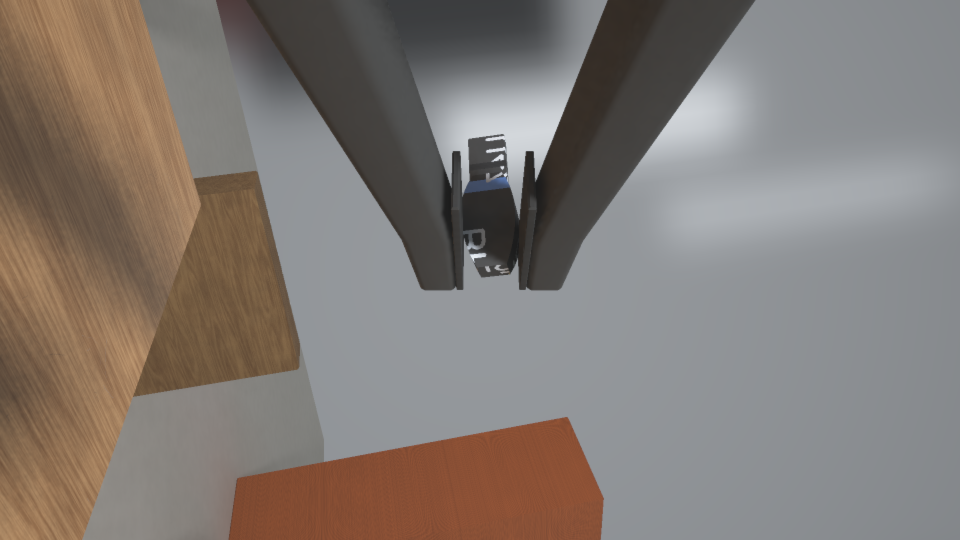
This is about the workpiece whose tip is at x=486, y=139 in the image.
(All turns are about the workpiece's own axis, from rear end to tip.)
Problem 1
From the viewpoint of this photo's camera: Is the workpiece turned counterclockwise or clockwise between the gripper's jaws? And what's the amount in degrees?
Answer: 10° counterclockwise

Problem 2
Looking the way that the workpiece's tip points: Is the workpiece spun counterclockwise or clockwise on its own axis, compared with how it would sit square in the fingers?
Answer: Counterclockwise

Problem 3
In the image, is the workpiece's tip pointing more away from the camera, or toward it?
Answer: Away
